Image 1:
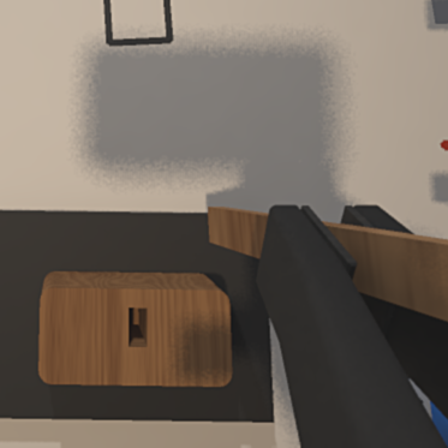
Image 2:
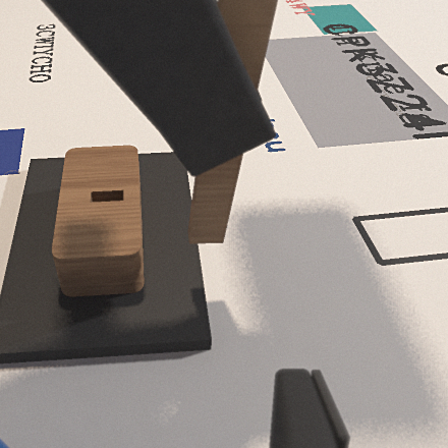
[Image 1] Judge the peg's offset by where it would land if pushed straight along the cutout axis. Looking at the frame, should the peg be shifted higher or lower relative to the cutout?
Lower
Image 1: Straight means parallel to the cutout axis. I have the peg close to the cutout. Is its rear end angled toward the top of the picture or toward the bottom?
Top
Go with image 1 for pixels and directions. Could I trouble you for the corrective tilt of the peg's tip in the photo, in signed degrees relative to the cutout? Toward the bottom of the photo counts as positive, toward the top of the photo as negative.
-3°
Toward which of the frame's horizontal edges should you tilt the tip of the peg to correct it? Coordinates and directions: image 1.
Toward the top edge
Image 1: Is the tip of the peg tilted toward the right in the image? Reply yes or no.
no
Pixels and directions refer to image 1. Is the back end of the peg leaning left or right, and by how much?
Right, 8°
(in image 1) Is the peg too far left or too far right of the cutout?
right
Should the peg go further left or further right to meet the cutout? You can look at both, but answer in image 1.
left
